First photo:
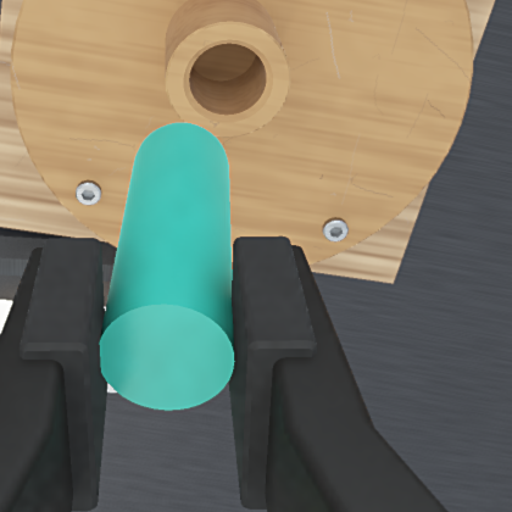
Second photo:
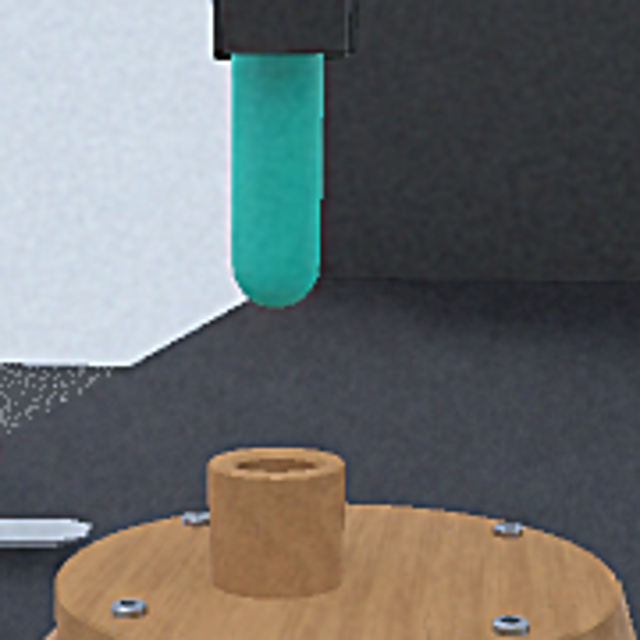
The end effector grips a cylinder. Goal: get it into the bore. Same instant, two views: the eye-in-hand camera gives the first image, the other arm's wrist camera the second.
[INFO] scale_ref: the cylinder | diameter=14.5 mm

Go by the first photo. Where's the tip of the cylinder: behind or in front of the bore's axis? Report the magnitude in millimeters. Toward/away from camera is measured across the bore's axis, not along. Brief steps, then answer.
The first photo: tip at (183, 147), bore at (228, 82)
The second photo: tip at (274, 306), bore at (276, 461)
Let g be the gap along the axis, d the offset away from the first photo's camera, and s the offset to the right in the first photo
s ≈ -9.2 mm
In the first photo it looks 8.9 mm out along the axis: 0.39 g + 0.92 d + 0.07 s = 8.9
In the second photo it looks 25.7 mm out along the axis: 0.98 g + 0.04 d + 0.21 s = 25.7
Solving: g = 28.3 mm, d = -1.6 mm
Answer: 1.6 mm in front
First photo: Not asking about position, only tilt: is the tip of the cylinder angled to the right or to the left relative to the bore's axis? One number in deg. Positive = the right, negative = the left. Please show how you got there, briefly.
Tip at (183, 147)
30 mm back along its center line: (173, 260)
If it were straight, that would be at (188, 258)
The difference has a component of 14.7 px to the left
At about 7.95 px/mm, that's 14.7 / 7.95 = 1.8 mm
Its back end leans asin(1.8 / 30) = 3° that way, so its tip points to the right
Answer: 3
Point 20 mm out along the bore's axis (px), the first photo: (236, 127)
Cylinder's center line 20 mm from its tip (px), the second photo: (276, 183)
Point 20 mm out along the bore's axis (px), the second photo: (276, 348)
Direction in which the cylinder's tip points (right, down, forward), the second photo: [-0.01, 0.94, 0.33]
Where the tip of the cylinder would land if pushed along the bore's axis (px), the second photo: (275, 473)
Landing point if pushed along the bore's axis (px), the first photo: (179, 79)
